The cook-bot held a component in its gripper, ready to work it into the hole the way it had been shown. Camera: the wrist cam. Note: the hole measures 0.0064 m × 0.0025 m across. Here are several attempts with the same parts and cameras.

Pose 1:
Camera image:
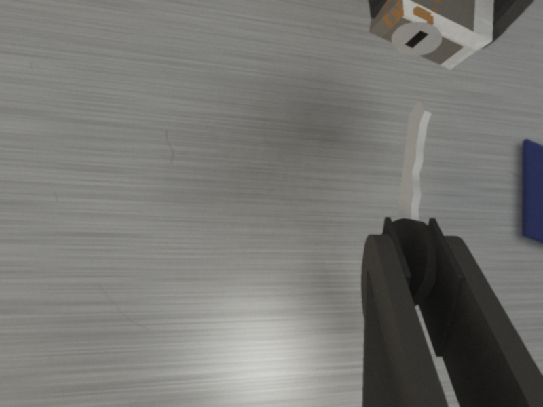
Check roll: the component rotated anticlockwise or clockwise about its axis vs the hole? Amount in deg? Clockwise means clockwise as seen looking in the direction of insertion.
Clockwise, 2°

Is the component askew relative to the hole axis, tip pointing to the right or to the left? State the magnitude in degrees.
Right, 1°
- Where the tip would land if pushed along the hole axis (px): [425, 59]
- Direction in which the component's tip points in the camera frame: [0.15, -0.98, 0.16]

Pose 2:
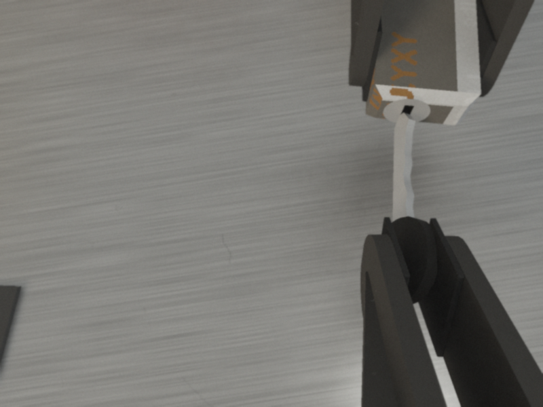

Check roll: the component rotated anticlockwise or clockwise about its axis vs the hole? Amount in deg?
Clockwise, 24°

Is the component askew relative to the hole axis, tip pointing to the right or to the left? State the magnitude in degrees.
0°
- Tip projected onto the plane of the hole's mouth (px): [404, 114]
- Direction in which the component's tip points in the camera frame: [0.11, -0.93, 0.36]

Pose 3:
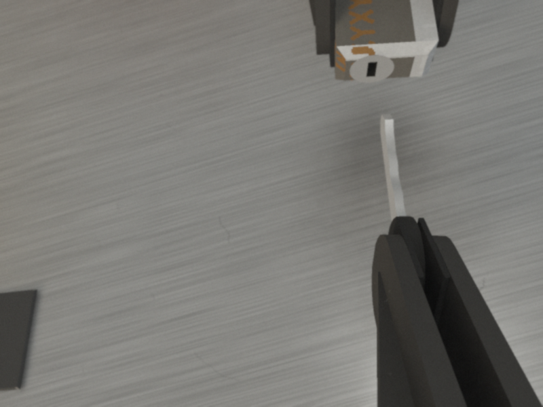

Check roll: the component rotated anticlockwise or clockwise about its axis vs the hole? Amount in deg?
Clockwise, 5°

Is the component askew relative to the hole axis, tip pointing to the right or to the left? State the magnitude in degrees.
Left, 1°
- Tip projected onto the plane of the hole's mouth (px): [381, 73]
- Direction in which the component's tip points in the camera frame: [-0.03, -0.92, 0.38]

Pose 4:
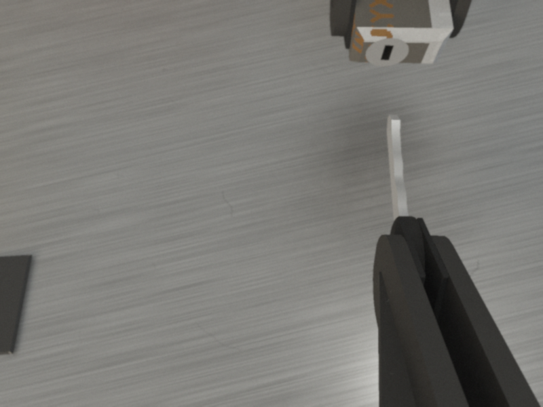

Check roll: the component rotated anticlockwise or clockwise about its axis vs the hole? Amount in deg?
0°

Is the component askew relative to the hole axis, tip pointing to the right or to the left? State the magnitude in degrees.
0°
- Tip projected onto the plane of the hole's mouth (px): [387, 52]
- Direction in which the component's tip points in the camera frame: [0.02, -0.92, 0.39]

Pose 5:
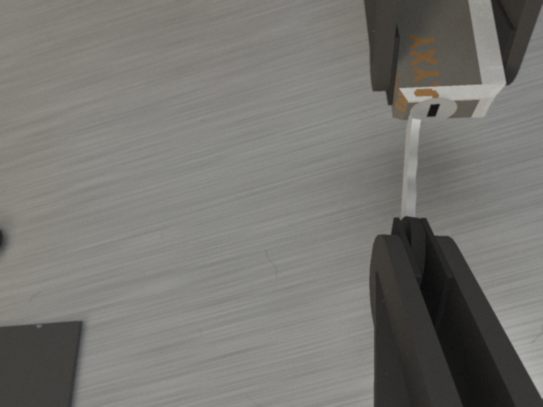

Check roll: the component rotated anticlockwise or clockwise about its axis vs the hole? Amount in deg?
Clockwise, 7°

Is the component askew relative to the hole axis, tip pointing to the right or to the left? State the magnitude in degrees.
Right, 7°
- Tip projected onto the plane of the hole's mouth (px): [413, 109]
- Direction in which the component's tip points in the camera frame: [0.15, -0.93, 0.35]
